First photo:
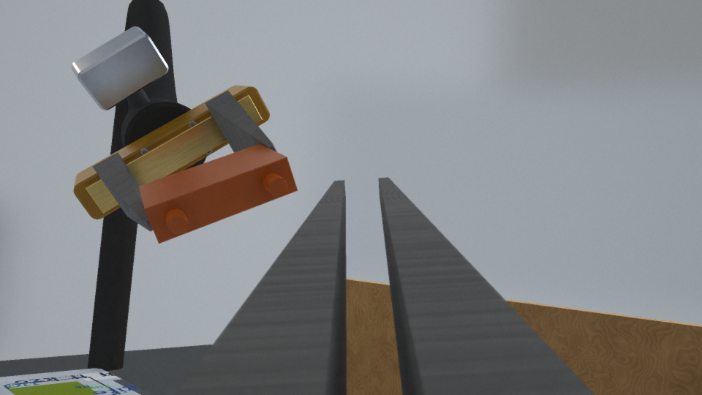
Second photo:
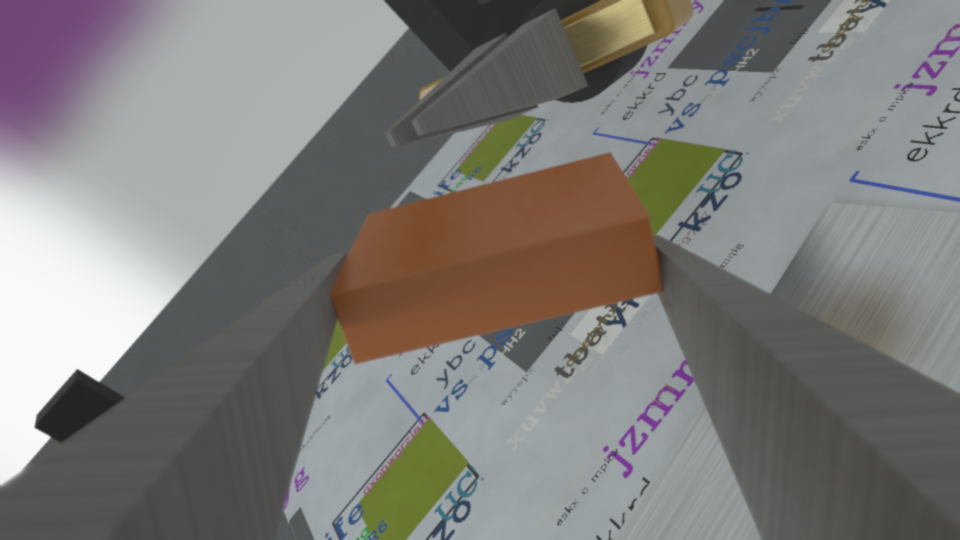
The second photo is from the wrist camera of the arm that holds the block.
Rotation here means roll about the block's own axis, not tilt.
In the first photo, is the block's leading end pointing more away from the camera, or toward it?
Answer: Toward
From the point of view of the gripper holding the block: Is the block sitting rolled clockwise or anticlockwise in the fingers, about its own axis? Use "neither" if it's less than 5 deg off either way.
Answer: Anticlockwise
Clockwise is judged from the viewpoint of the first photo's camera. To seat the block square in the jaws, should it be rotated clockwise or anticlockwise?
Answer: Anticlockwise
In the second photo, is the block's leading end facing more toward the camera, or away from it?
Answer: Away
